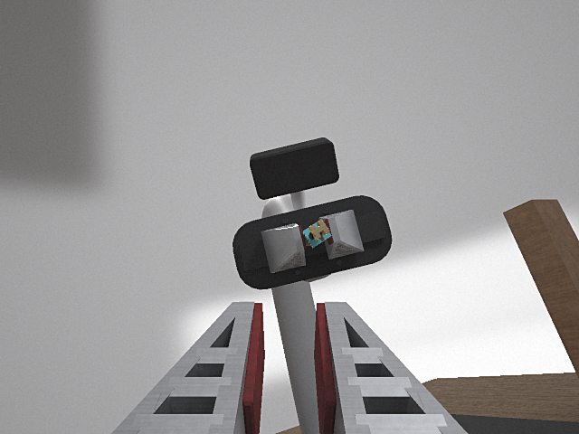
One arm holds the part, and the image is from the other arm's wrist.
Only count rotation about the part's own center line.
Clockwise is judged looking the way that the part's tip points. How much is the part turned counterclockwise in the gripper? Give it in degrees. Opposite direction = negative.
-19

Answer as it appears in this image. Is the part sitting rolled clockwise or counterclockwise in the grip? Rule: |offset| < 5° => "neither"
counterclockwise

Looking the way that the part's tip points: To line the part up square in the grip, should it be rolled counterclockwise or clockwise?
counterclockwise
